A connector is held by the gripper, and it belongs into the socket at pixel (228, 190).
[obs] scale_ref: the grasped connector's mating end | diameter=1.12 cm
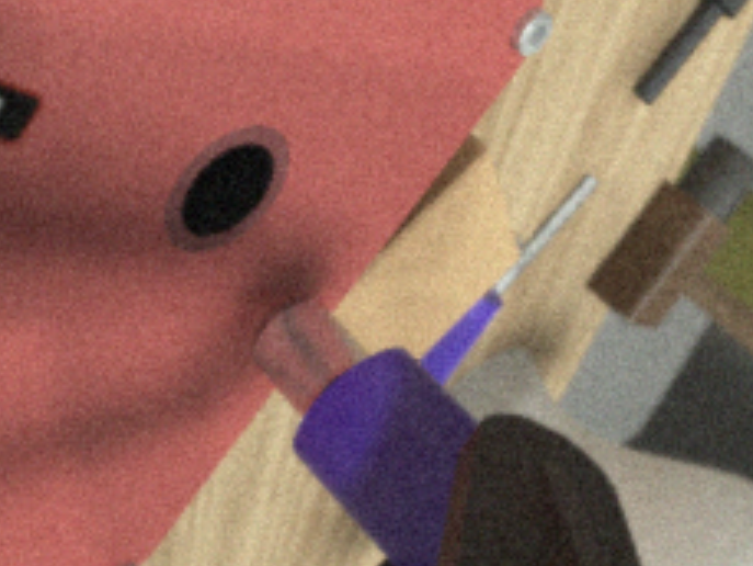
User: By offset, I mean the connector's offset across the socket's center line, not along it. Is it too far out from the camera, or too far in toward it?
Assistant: Too far out from the camera, 25.9 mm.
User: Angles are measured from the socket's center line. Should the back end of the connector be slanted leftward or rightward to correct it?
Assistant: It should be slanted rightward.
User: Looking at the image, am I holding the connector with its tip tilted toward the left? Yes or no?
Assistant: No
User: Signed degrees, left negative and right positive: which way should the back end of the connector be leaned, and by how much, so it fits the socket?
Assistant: +2°
